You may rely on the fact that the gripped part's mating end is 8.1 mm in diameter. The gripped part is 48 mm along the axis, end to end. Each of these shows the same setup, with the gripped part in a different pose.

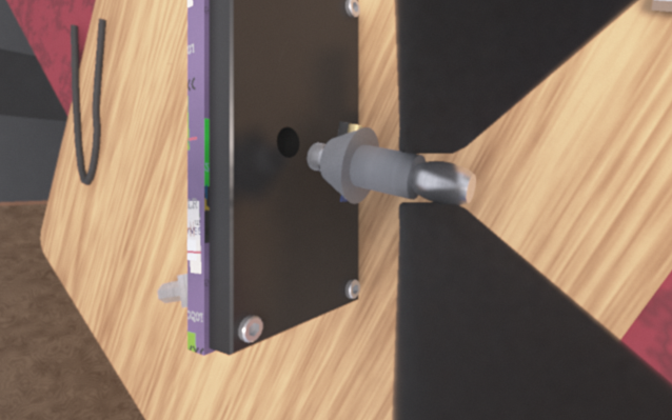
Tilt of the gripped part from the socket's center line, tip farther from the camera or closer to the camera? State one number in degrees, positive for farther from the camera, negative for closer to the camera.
-4

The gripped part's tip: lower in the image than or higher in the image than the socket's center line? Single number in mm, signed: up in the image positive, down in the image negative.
-4
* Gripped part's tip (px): (315, 156)
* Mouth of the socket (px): (288, 142)
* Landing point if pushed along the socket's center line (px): (295, 156)

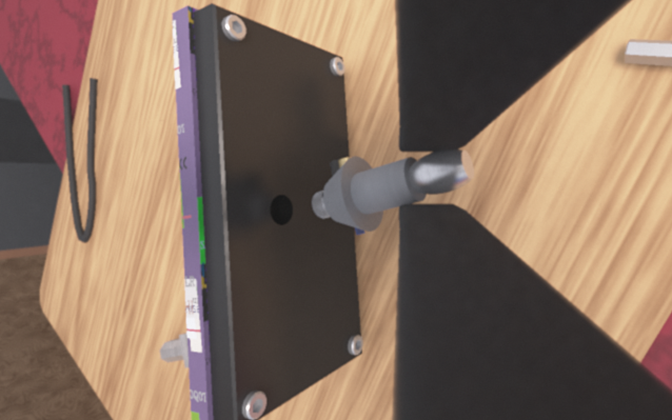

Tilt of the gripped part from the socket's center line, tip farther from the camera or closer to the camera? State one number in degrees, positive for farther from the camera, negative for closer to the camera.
0

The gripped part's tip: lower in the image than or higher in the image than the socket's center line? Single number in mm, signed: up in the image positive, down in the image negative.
1
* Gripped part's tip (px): (320, 205)
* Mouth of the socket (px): (281, 209)
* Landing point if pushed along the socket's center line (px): (294, 206)

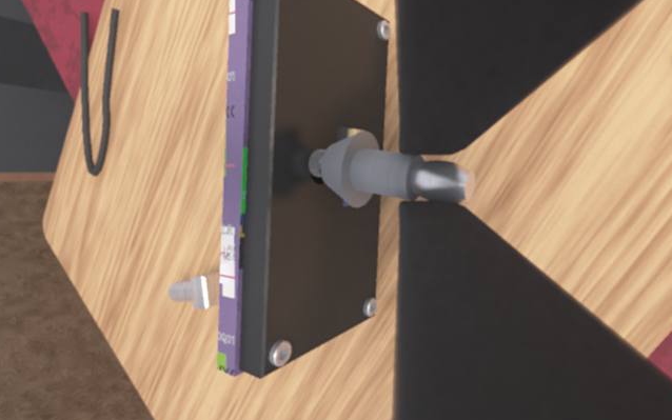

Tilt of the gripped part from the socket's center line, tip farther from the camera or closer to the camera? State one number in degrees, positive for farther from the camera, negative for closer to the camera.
-1

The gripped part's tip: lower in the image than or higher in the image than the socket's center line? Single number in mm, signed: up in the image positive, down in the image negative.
2
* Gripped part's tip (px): (317, 162)
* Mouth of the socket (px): (320, 169)
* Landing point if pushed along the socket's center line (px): (316, 162)

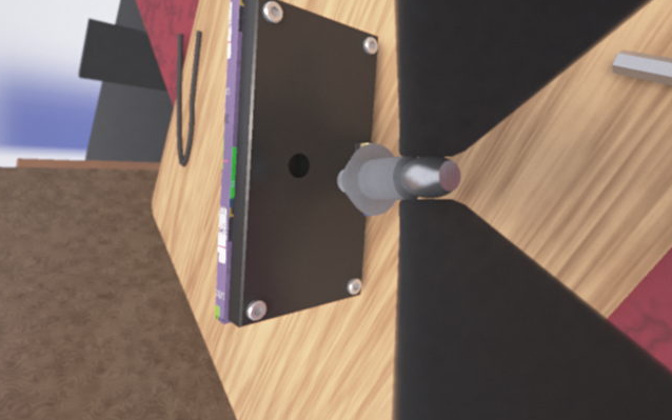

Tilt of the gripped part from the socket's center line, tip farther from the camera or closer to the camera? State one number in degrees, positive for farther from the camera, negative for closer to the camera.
11

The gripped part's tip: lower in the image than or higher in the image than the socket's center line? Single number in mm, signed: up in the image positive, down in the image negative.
-3
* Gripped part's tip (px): (347, 180)
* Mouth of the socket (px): (299, 165)
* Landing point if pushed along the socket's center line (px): (303, 174)

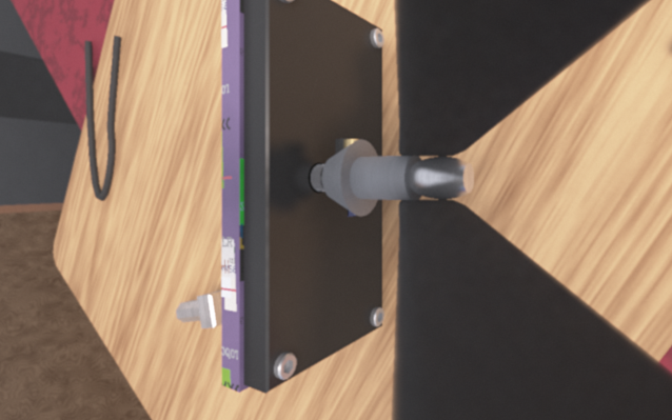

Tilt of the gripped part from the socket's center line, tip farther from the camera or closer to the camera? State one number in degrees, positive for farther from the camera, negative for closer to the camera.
0

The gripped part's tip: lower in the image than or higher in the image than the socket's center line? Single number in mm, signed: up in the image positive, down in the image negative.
0
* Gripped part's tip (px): (319, 177)
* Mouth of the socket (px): (318, 177)
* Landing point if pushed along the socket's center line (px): (318, 177)

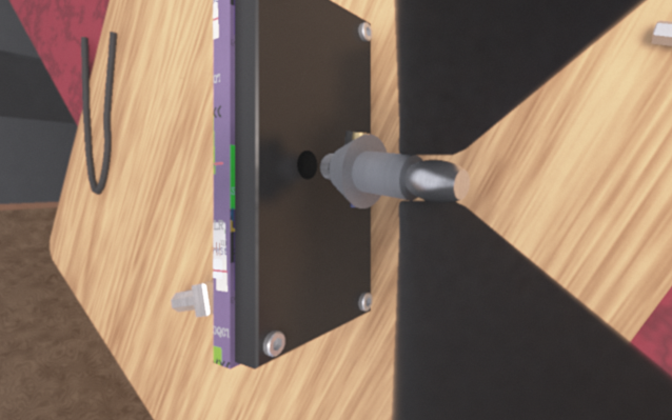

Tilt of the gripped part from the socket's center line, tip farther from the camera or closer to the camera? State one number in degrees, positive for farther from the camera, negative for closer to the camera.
9

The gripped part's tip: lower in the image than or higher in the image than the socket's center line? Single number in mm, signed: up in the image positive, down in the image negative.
-1
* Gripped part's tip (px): (329, 166)
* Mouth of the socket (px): (307, 164)
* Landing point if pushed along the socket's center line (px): (314, 166)

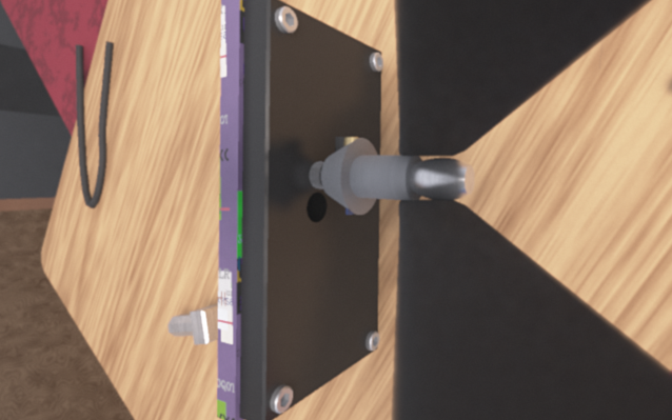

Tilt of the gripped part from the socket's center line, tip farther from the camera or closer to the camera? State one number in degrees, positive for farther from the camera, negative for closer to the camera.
0

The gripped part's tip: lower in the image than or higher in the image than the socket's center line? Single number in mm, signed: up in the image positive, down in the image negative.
10
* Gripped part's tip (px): (317, 175)
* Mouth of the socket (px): (317, 207)
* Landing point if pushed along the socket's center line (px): (317, 175)

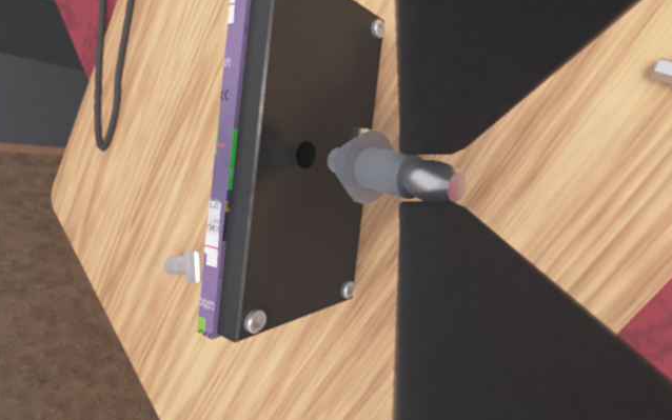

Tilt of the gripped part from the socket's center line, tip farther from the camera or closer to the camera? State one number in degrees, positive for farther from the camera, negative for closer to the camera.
14

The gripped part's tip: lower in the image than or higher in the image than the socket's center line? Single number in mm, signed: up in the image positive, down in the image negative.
0
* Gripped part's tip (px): (337, 160)
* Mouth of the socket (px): (306, 154)
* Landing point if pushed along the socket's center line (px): (313, 157)
